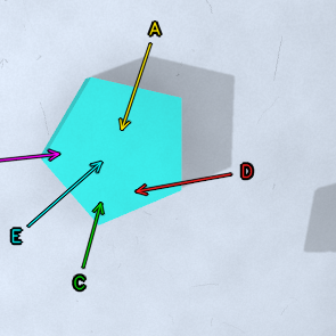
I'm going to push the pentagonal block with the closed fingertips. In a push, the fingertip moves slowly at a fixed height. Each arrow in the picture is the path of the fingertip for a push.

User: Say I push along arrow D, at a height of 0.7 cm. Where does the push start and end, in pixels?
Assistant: From [230, 174] to [136, 191]

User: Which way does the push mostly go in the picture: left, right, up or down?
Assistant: left

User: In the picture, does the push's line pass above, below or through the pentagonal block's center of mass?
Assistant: Below it

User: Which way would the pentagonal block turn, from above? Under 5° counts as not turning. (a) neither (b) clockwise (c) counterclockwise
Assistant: b
